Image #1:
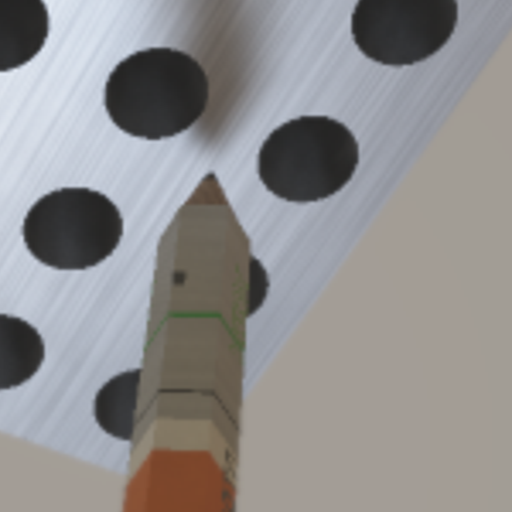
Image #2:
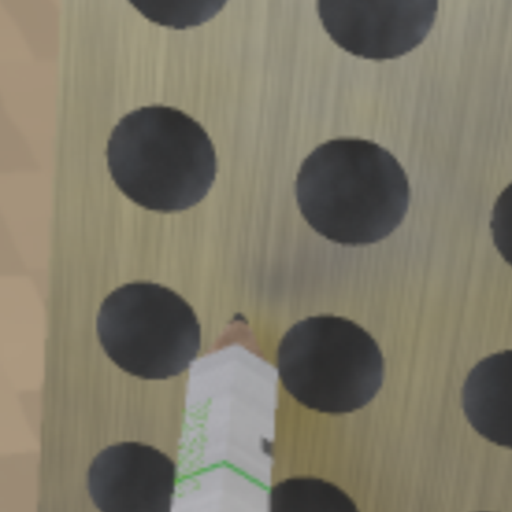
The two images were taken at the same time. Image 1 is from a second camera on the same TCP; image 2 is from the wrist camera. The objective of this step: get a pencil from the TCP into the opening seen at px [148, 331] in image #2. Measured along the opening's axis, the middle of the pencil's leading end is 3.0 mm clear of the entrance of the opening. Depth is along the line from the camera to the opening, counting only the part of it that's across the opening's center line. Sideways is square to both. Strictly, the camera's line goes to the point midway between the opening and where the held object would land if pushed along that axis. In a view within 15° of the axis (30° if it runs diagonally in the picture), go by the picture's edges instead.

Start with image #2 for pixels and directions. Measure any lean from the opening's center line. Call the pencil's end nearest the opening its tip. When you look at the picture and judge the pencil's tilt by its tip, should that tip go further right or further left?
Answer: The tip should go further right.
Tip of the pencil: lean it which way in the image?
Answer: Right
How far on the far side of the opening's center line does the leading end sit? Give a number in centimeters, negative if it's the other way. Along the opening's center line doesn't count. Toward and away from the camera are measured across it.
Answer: -0.91
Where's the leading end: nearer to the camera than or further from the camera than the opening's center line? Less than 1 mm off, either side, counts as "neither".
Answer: Nearer
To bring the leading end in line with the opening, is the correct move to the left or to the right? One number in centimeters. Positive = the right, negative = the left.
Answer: -0.79
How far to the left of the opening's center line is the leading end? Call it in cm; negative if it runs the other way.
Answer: -0.79
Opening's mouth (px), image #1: [308, 159]
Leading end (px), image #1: [210, 175]
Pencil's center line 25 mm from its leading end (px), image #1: [200, 282]
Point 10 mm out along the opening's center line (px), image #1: [321, 206]
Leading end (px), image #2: [239, 317]
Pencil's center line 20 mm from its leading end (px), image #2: [230, 408]
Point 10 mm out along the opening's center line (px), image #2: [123, 371]
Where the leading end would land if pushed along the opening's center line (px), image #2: [245, 305]
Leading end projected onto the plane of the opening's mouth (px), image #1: [208, 161]
